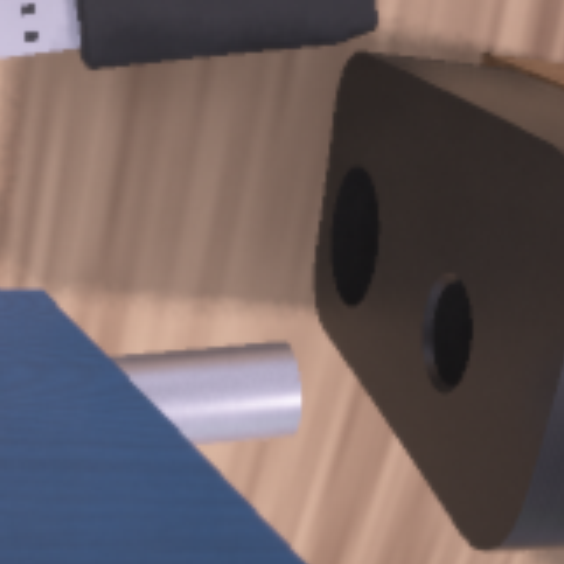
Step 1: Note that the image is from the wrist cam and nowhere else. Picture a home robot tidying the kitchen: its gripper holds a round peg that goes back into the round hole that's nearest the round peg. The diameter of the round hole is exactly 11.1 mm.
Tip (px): (287, 388)
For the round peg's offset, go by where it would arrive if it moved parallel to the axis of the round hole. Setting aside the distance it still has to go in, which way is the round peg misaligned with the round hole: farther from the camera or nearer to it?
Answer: Farther
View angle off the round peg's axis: 74°
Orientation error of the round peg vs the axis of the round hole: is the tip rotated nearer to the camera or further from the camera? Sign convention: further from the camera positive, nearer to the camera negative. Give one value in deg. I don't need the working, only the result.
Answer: 0
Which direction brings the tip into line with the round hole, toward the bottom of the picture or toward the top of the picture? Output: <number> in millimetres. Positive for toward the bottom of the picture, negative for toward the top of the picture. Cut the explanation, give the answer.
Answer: -6.4
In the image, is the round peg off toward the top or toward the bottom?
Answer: Bottom
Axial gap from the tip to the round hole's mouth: 17.1 mm
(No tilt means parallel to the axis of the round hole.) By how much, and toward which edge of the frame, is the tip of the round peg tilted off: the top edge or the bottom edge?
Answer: 7° toward the top edge
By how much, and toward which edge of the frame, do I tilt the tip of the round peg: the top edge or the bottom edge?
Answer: 7° toward the bottom edge
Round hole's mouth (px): (446, 333)
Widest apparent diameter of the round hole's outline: 105 px
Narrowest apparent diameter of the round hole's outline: 43 px
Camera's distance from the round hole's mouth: 11.7 cm
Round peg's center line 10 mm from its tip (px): (194, 397)
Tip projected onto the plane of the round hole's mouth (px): (434, 392)
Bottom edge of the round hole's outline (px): (444, 385)
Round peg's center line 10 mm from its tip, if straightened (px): (194, 385)
